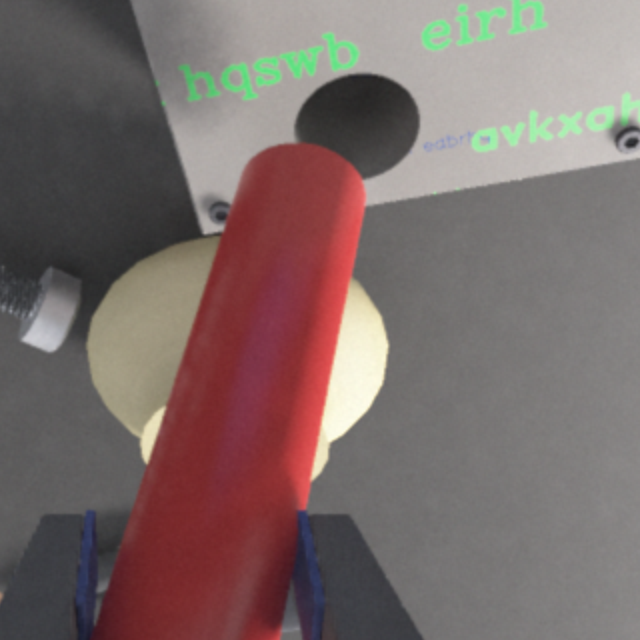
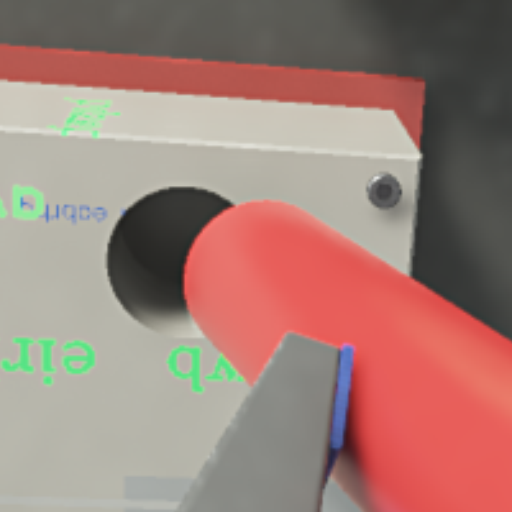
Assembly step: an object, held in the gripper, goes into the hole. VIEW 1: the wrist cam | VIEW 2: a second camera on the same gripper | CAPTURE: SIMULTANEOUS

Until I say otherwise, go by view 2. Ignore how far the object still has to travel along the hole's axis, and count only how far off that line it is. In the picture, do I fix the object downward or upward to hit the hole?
Fix it downward in the picture.
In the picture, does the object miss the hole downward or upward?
It misses upward in the picture.
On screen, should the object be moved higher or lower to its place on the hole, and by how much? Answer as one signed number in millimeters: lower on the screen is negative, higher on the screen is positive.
-1 mm
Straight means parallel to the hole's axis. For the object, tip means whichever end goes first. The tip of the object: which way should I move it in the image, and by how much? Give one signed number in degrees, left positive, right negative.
-13.1°
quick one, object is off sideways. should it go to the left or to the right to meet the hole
to the left
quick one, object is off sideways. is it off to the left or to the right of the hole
to the right
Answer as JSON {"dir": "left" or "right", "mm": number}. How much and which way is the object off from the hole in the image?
{"dir": "right", "mm": 12}
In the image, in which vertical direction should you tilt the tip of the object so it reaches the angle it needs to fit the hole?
Up
